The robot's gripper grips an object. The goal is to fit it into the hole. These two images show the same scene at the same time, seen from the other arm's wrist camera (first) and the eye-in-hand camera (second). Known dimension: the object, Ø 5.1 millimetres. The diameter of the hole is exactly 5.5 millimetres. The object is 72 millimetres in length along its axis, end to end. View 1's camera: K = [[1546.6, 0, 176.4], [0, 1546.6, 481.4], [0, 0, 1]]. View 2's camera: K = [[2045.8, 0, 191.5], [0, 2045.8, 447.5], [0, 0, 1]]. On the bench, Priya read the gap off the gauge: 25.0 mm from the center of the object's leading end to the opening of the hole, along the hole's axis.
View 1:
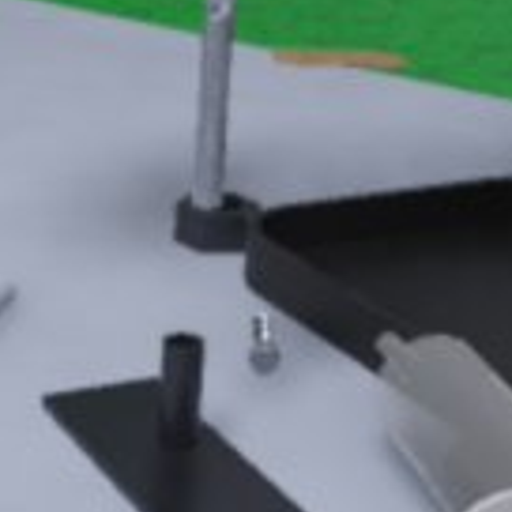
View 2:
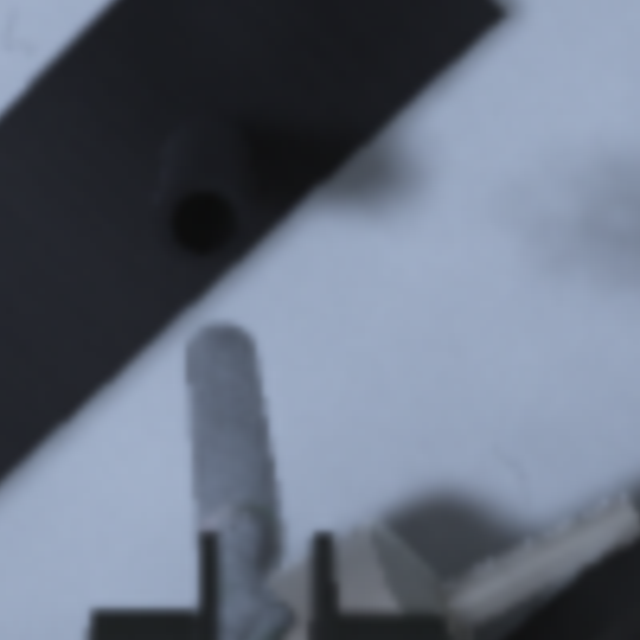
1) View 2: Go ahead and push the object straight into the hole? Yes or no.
No. Tilt the object's tail end 3° left, pivoting on its leading end. Move the object 1.8 mm left and 2.1 mm towards the camera. Then slide it straight in.
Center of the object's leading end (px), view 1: (206,206)
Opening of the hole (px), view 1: (183,340)
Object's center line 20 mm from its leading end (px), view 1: (213,90)
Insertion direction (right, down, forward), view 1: [-0.05, 0.88, 0.48]
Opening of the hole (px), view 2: (203,223)
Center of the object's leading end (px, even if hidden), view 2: (221,354)
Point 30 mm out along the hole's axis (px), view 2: (195,349)
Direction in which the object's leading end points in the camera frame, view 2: [-0.02, -0.38, 0.93]
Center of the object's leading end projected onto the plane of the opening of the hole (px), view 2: (224,248)
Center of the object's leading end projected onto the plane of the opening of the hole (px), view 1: (198,339)
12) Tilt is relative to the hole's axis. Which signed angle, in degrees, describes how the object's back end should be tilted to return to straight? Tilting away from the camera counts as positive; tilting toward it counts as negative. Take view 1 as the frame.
-3°
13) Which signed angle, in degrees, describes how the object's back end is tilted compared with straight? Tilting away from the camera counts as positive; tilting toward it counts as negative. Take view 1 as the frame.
+3°
